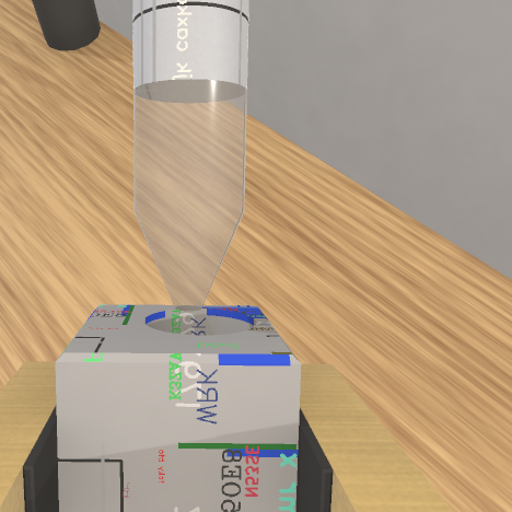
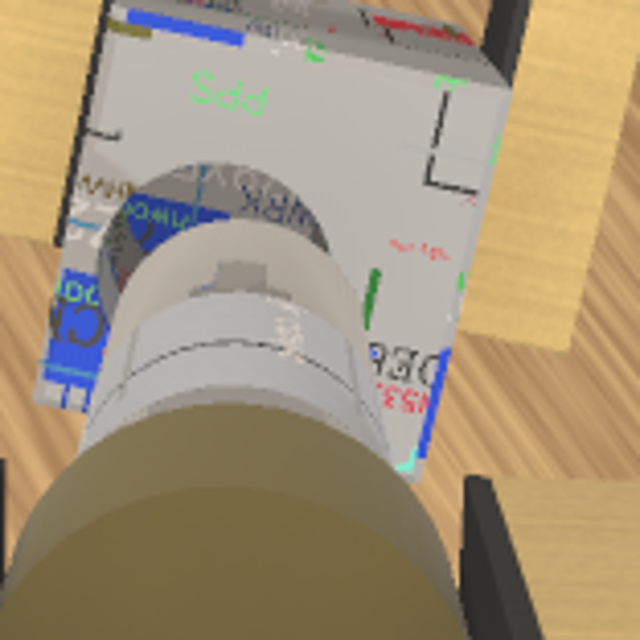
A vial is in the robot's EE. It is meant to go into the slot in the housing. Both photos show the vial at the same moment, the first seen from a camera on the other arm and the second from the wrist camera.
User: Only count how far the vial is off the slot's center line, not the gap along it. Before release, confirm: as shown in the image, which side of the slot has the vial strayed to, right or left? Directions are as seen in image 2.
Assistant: Right

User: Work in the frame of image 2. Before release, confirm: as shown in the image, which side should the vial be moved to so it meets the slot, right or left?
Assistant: Left

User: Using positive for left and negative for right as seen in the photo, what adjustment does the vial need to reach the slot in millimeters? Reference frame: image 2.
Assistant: +2.6 mm
